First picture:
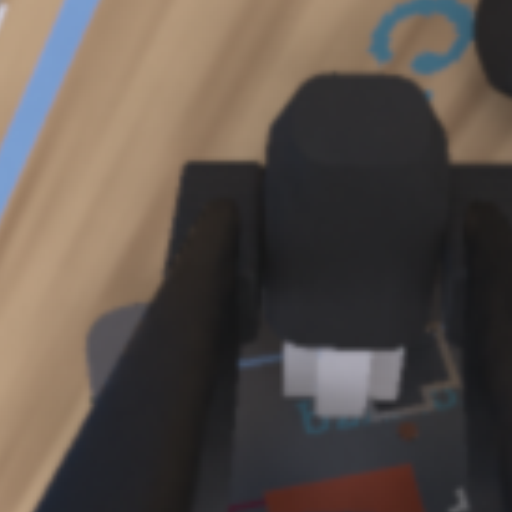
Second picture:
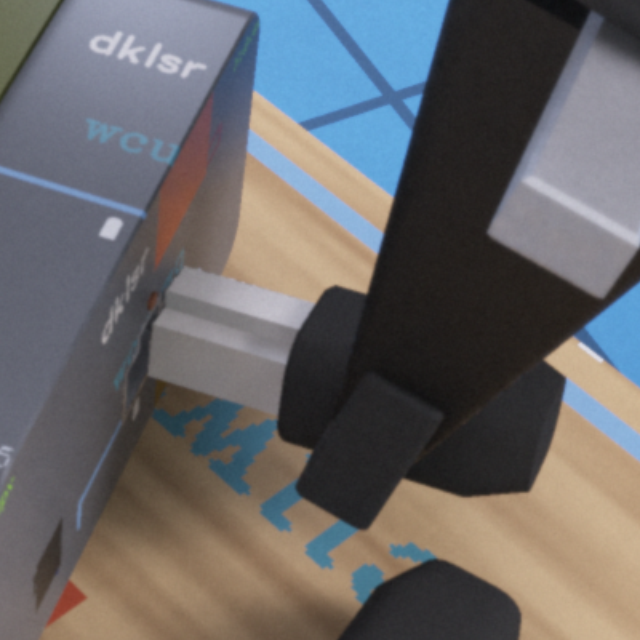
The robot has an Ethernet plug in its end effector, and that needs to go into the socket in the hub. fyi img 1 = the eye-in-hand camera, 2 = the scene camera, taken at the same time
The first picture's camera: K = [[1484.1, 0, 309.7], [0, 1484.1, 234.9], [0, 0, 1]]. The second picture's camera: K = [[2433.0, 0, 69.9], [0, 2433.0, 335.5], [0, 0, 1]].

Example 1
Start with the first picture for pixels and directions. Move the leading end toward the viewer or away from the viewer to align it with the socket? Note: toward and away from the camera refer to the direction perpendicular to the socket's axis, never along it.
Away
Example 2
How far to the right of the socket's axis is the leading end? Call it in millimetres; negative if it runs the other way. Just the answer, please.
-5.0
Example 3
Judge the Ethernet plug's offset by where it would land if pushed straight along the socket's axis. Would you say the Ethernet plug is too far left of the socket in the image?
Yes
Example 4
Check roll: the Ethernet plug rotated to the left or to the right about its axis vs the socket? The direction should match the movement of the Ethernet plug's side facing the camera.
Left
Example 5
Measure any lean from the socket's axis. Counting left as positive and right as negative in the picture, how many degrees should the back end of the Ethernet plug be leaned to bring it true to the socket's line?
2.5°
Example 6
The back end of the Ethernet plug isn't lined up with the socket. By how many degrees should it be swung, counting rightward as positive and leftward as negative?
-2.5°
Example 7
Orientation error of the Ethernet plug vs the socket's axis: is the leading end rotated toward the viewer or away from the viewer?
Away
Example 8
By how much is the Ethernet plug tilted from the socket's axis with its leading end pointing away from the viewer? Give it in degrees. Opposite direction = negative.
3.0
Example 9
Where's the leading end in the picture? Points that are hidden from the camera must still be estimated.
(340, 371)
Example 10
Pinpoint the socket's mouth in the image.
(388, 364)
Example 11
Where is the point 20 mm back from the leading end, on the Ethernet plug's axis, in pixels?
(349, 262)
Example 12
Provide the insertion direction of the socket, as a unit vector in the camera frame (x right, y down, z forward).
[0.02, 0.63, 0.78]
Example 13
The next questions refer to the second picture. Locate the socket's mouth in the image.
(146, 354)
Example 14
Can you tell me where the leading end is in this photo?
(169, 320)
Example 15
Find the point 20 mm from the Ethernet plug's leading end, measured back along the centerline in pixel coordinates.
(349, 375)
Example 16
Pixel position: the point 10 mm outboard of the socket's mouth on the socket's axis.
(237, 383)
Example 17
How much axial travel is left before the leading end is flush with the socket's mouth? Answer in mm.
0.6 mm
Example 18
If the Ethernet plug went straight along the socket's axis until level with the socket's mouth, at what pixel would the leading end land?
(164, 319)
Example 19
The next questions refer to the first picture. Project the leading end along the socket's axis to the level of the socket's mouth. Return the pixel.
(340, 374)
